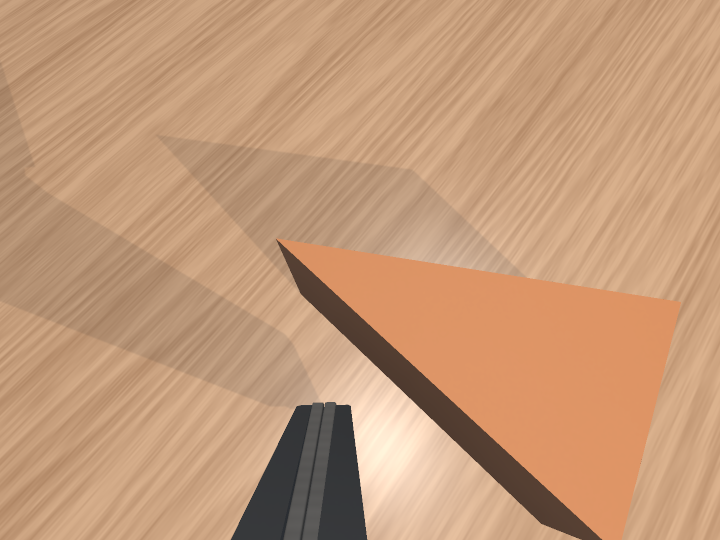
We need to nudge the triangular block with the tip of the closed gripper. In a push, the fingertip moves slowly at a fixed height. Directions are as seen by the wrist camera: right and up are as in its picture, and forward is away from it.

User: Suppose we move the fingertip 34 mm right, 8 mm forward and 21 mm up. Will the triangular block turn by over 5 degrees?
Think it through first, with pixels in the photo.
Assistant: The push goes from (325, 420) to (481, 315).
In the photo, it goes mostly right.
The center of mass is at (488, 366). Projected to the push's height, it's at (479, 373).
The push's line passes above the center of mass.
Pushing right, above the center of mass, turns it clockwise.
Answer: Yes.
